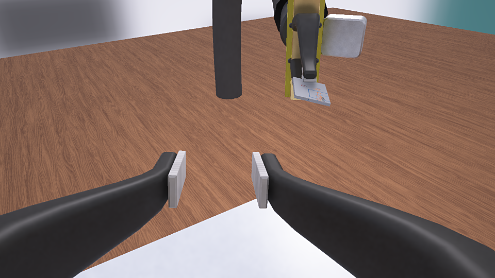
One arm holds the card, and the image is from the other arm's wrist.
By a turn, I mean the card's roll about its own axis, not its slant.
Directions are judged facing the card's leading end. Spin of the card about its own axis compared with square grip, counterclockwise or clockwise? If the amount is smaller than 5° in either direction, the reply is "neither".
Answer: Clockwise

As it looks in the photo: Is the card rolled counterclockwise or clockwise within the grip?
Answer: Clockwise

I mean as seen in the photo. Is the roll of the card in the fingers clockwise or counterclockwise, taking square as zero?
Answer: Clockwise
